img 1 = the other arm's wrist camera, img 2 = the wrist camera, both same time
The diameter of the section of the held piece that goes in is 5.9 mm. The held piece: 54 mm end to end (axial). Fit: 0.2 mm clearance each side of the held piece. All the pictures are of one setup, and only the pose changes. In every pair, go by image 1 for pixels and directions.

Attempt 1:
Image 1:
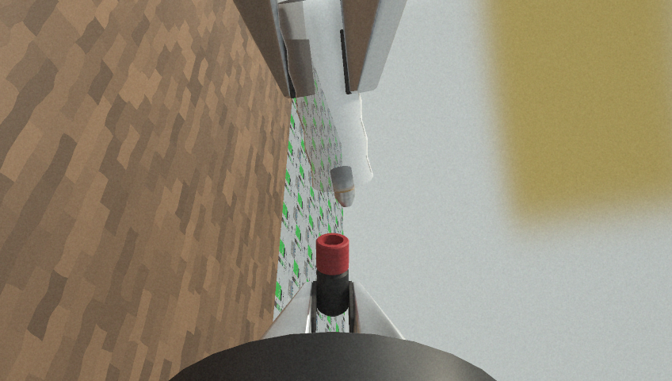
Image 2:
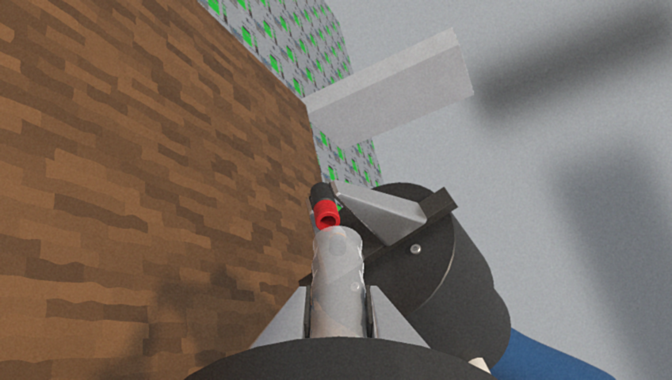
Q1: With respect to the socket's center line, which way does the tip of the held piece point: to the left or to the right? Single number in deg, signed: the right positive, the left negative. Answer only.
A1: 10
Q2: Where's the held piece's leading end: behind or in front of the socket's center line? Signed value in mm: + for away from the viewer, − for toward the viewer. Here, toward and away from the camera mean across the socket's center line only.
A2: 2.1
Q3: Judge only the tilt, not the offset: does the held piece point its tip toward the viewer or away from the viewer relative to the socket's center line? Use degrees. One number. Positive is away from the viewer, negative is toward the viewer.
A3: 1
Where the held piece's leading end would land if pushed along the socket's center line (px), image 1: (346, 236)
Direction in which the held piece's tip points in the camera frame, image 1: [0.18, 0.92, 0.36]

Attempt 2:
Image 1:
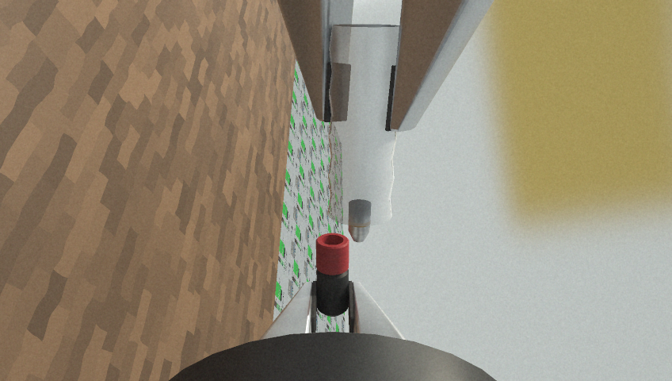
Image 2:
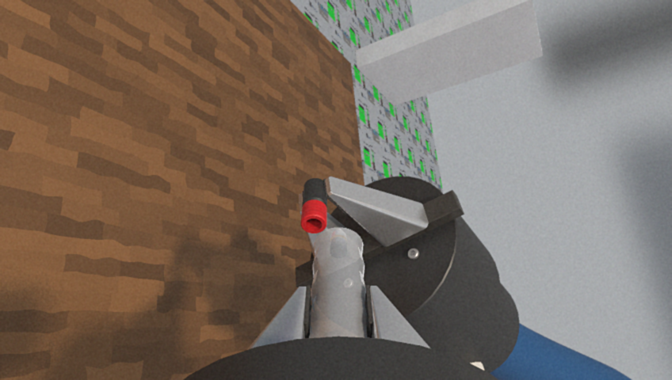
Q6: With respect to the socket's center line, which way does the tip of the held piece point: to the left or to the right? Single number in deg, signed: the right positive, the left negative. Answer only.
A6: -1
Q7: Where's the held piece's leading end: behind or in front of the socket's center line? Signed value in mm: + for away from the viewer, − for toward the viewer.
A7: -5.6
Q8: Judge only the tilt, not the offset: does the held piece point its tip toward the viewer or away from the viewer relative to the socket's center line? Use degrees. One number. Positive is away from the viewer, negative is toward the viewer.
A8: -2
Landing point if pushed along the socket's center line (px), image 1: (358, 249)
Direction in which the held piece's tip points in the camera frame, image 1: [-0.01, 0.95, 0.32]

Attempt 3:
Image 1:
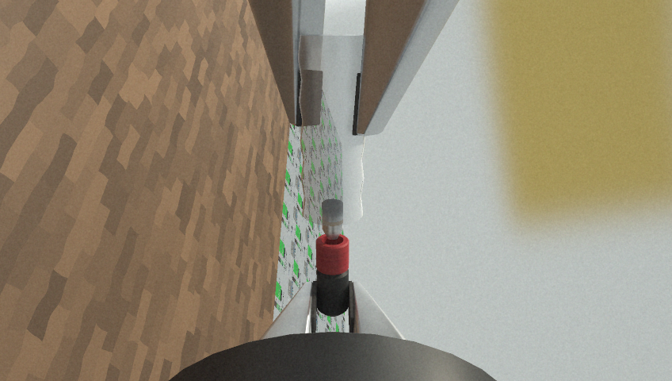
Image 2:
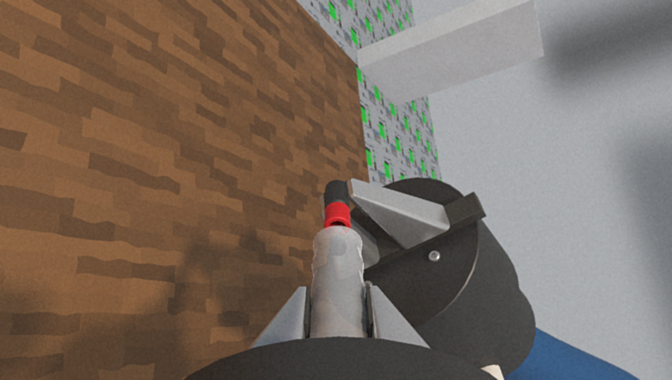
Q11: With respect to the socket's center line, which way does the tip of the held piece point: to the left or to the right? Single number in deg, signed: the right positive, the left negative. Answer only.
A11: 0
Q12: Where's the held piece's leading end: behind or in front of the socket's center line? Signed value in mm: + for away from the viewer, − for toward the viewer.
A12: 0.0
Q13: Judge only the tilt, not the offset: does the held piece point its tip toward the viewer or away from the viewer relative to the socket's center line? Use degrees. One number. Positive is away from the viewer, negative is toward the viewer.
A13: 0
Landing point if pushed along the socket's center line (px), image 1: (332, 239)
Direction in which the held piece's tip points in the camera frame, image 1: [0.00, 0.93, 0.36]

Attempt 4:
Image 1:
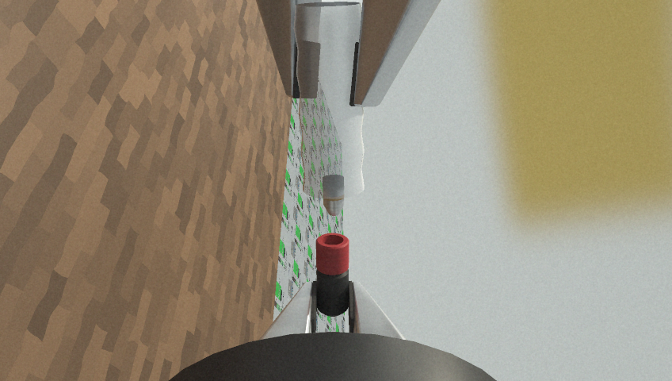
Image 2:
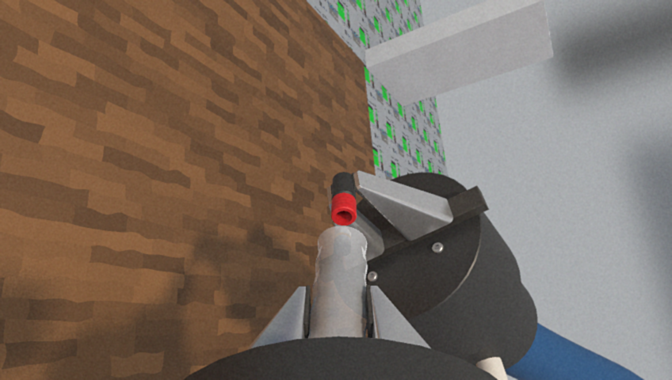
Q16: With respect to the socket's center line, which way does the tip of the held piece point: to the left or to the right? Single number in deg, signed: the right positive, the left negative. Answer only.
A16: 2
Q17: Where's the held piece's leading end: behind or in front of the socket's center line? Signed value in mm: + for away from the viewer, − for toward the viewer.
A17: 1.1
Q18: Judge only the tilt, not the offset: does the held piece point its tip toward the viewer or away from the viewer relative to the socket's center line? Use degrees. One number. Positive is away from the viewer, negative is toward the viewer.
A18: -1
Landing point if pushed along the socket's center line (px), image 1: (334, 238)
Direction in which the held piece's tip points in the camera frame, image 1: [0.03, 0.94, 0.34]

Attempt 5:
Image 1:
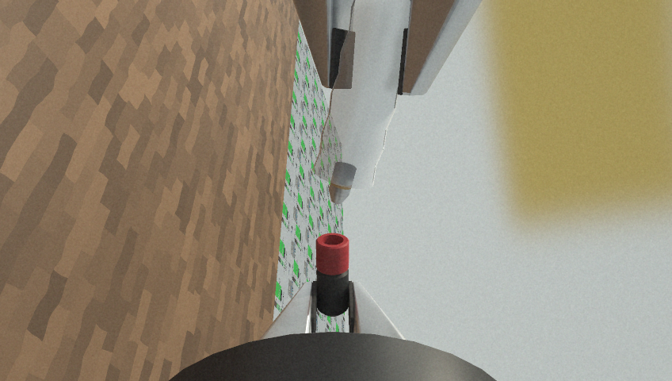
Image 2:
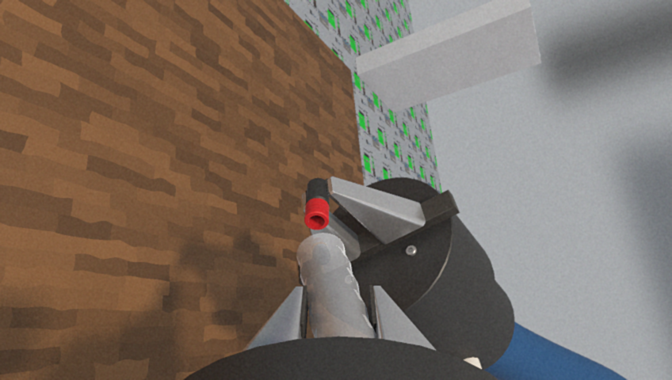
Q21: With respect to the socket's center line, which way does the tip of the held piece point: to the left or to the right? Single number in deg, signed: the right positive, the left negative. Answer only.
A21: -14
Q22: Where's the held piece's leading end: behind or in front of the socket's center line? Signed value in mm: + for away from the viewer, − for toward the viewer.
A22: 0.4
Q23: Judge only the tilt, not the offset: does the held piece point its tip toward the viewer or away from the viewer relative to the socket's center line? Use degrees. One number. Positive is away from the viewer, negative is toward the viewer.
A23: 0
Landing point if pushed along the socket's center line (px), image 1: (336, 239)
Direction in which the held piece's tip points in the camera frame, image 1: [-0.24, 0.91, 0.34]

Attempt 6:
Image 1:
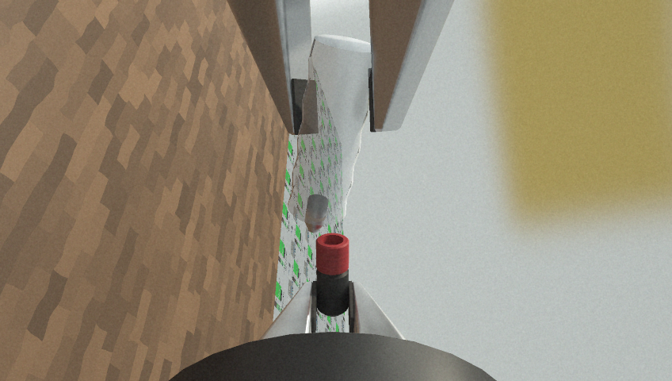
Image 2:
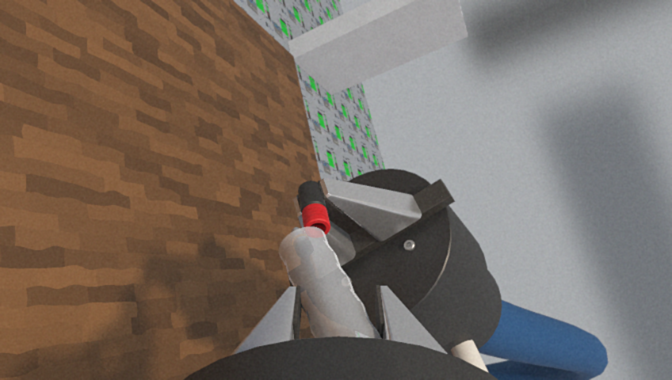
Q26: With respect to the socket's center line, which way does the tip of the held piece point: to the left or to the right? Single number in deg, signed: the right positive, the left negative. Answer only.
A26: -10
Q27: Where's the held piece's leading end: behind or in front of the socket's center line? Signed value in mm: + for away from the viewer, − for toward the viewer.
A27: 5.7
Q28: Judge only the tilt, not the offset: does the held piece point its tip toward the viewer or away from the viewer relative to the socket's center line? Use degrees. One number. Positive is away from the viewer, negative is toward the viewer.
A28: 9
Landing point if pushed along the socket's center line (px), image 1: (313, 231)
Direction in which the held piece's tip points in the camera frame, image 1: [-0.17, 0.85, 0.49]
